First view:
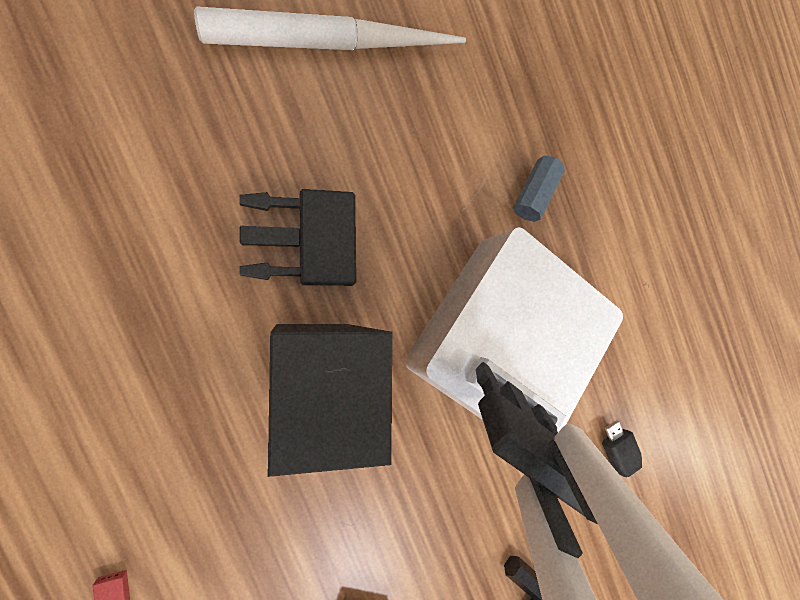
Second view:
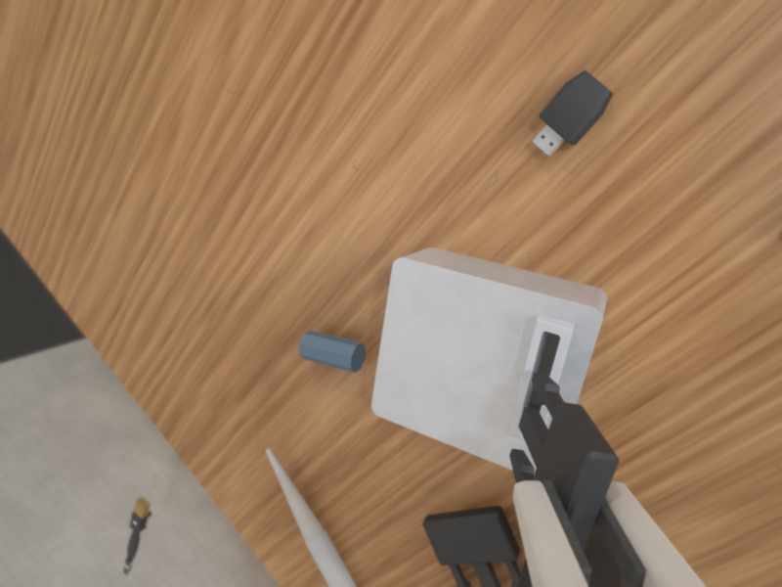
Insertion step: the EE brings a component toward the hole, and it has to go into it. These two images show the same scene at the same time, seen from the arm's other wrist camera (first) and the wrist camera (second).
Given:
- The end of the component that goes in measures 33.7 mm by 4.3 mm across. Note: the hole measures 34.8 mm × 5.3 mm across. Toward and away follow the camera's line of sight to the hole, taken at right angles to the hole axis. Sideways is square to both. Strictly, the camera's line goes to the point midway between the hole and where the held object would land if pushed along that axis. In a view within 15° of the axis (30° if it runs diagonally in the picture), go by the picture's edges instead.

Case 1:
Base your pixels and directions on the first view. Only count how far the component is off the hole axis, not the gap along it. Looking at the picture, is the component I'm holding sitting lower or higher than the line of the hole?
higher

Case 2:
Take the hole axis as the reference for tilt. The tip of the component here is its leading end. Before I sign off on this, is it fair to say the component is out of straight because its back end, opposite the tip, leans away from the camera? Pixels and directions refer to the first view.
No

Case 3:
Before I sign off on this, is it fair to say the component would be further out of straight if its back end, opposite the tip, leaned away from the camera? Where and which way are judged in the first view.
No

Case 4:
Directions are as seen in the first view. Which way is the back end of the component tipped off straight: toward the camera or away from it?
The back end is tipped toward the camera.

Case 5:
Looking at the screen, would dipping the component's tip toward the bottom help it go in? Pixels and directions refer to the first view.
Yes

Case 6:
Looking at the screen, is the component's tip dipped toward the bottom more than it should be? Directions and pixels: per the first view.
No

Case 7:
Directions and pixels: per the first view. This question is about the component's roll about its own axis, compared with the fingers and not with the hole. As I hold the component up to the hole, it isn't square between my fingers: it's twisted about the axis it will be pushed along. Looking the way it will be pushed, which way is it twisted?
Clockwise

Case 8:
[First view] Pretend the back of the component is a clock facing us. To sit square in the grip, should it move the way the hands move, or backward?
It should move backward, 10°.

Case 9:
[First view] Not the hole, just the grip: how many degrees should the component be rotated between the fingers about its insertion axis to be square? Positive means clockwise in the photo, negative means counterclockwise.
-10°

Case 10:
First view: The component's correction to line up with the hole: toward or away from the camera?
Away
